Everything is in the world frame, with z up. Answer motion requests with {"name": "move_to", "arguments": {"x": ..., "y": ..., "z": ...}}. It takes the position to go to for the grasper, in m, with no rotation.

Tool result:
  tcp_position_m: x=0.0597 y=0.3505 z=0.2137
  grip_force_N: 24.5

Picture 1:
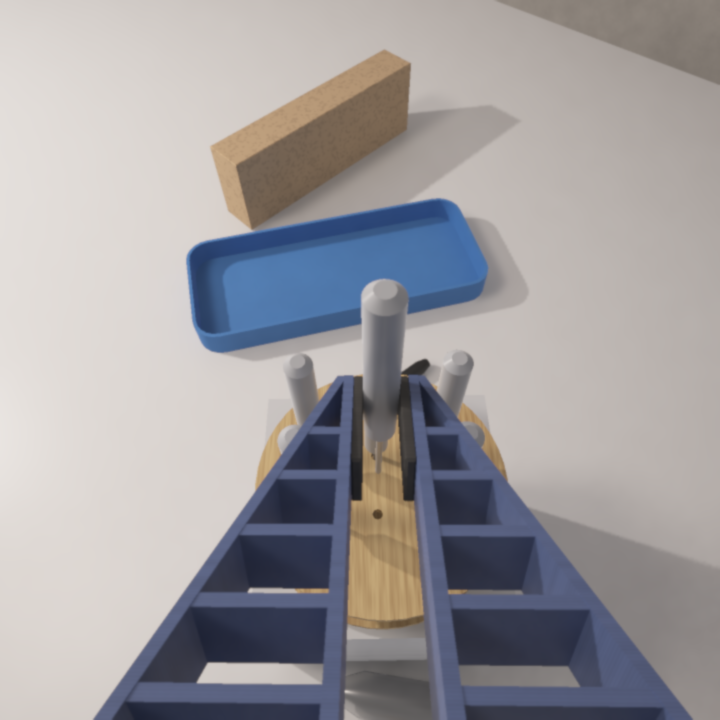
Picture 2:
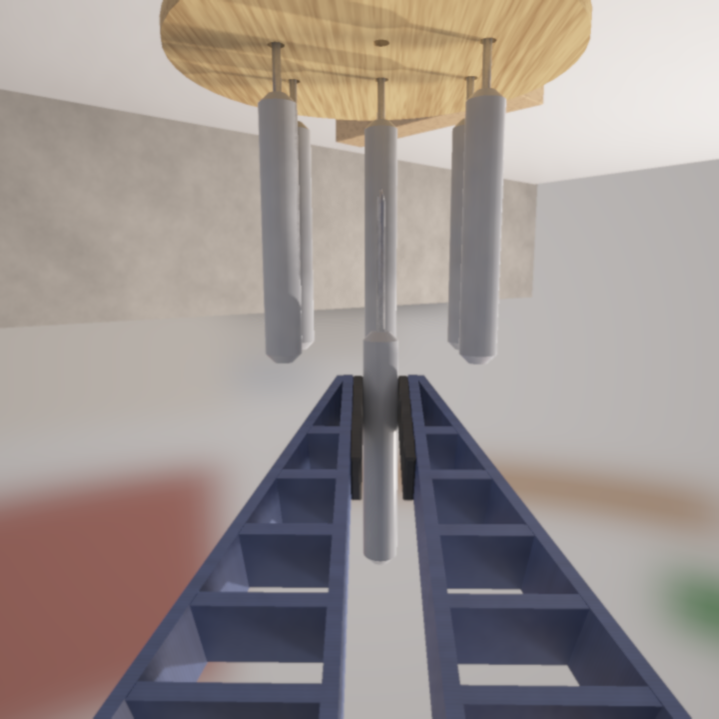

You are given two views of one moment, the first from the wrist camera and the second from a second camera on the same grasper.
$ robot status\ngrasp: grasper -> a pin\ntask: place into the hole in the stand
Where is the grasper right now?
x=0.0597 y=0.3505 z=0.2137
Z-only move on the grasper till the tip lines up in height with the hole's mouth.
{"name": "move_to", "arguments": {"x": 0.0597, "y": 0.3505, "z": 0.1858}}
